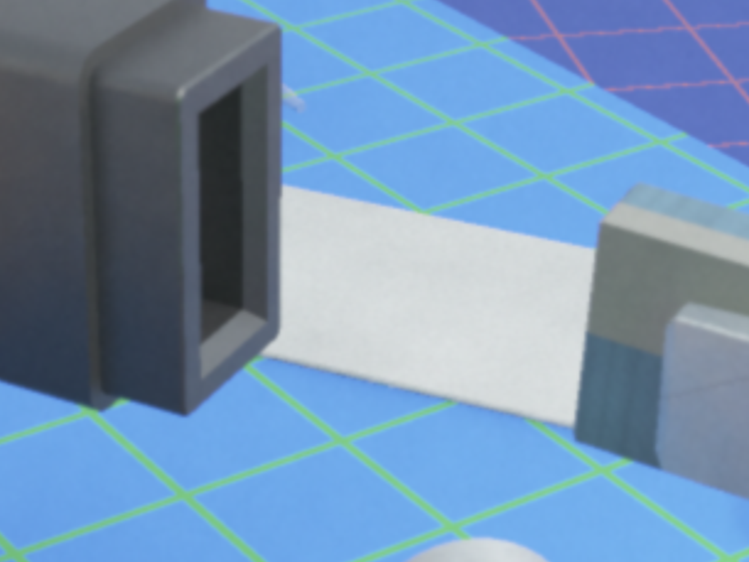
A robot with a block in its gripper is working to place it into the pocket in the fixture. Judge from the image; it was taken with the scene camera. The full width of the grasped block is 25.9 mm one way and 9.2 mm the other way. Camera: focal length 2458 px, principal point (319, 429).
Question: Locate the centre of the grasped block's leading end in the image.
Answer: (601, 312)
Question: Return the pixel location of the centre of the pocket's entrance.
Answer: (234, 222)
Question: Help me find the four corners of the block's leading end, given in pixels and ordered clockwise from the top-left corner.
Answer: (631, 187), (603, 395), (572, 433), (598, 222)
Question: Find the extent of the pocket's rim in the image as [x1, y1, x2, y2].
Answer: [207, 86, 258, 355]
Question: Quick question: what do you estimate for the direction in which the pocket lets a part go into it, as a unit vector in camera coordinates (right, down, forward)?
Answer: [-0.88, -0.26, 0.39]
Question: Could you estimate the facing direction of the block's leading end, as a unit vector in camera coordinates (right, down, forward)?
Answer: [-0.88, -0.31, 0.37]
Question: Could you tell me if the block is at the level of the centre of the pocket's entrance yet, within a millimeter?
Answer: No
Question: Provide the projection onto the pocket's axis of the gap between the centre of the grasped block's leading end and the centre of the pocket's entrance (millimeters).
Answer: 42.1 mm
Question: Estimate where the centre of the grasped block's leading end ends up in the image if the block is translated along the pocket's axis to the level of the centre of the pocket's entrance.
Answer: (234, 218)
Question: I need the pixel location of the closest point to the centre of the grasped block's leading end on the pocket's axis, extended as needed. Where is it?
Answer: (601, 316)
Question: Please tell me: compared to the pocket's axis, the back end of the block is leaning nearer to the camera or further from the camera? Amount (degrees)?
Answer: Further, 1°
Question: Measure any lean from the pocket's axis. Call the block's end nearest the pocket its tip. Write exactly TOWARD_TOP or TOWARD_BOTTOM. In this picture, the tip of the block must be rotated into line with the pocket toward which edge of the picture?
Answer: TOWARD_BOTTOM
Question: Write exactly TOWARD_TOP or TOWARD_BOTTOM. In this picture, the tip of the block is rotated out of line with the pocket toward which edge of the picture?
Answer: TOWARD_TOP
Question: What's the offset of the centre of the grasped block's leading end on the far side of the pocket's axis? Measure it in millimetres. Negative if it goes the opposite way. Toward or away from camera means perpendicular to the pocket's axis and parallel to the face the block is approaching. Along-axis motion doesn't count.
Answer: -0.3
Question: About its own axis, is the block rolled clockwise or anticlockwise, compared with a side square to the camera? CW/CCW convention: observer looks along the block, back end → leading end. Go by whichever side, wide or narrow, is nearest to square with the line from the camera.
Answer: Anticlockwise
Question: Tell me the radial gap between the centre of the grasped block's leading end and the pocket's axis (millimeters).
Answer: 0.5 mm
